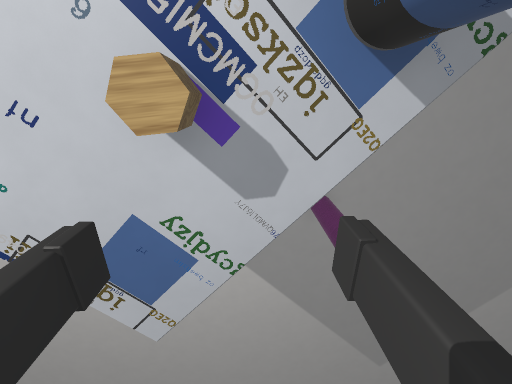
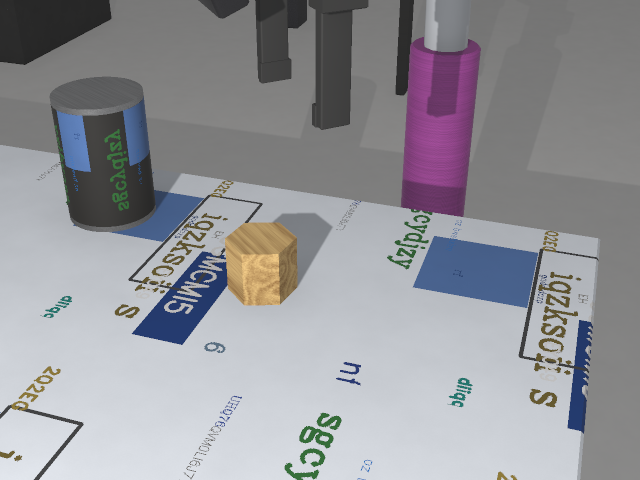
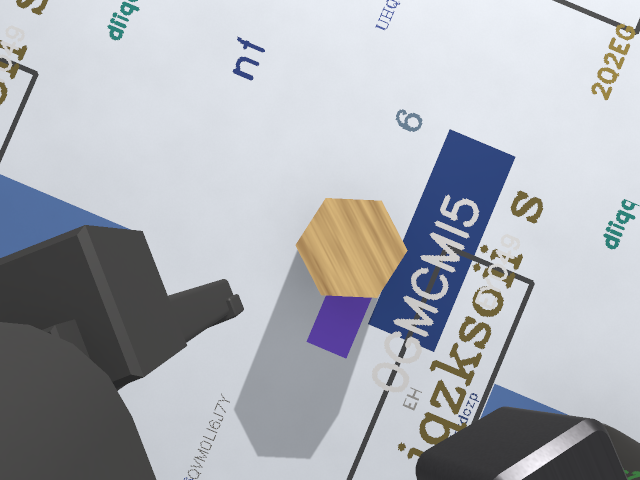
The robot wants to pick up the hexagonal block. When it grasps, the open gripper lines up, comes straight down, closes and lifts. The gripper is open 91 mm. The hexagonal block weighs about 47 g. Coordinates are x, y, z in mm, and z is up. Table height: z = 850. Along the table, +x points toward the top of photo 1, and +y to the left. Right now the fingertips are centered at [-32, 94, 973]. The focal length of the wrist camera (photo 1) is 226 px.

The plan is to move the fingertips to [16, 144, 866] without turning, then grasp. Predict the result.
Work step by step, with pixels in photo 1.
Open fingertips: [101, 110] and [225, 110]
Their height above the table: 16 mm
Way in: clear.
The fingers overlap it by 28 mm from their tips.
Width at the pads: 51 mm
Once gripped, the pads press on it head-on.
Weight: about 47 g
Center of mass: [159, 97], 9 mm horizontally from the middle of where it's gripped
The pads can hold that.
Answer: It's held firmly, and lifts cleanly.

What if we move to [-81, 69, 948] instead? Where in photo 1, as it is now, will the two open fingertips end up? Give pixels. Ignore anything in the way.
[194, 292] and [349, 287]

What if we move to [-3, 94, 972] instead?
[85, 178] and [344, 175]
